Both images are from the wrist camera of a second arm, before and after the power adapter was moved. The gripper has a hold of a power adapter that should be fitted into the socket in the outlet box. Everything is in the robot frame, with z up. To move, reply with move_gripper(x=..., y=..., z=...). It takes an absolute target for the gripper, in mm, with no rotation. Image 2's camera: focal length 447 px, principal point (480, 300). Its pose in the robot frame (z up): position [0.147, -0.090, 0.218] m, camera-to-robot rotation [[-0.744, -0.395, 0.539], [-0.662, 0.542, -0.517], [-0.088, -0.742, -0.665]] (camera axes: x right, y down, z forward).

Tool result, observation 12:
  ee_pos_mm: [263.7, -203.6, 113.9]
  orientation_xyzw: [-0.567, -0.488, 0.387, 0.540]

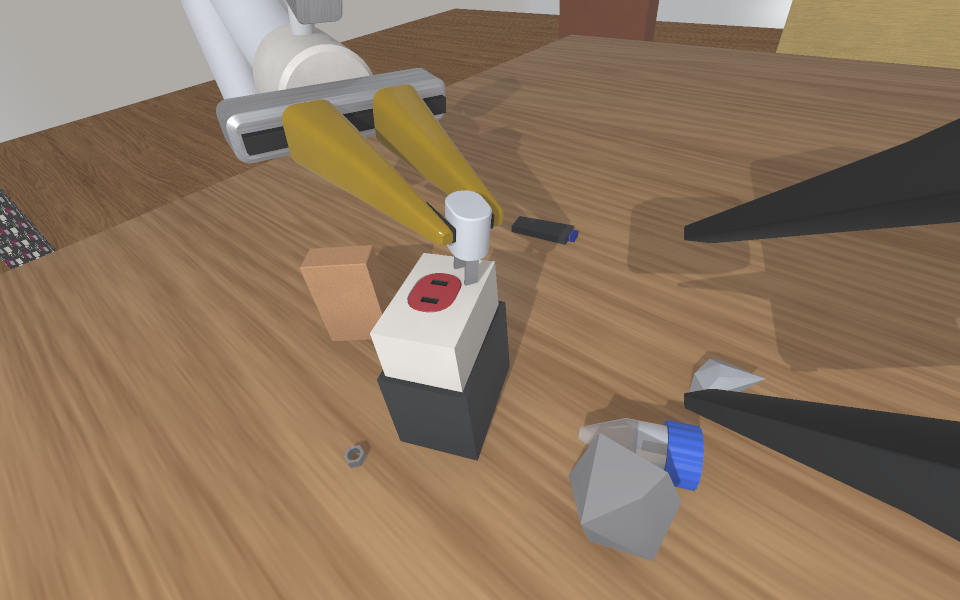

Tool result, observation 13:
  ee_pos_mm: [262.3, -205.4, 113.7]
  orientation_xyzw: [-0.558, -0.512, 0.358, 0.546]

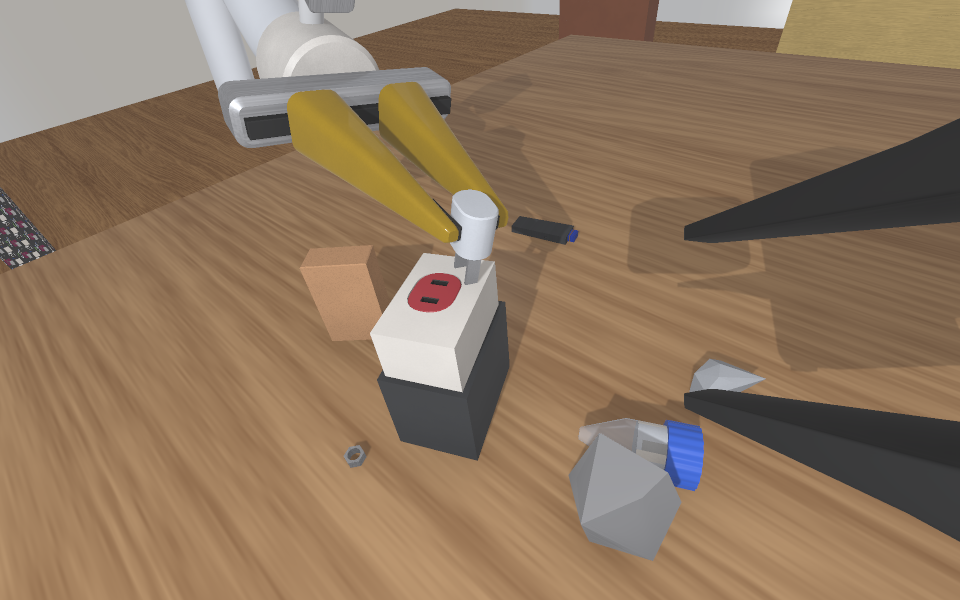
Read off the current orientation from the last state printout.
[-0.558, -0.512, 0.358, 0.546]
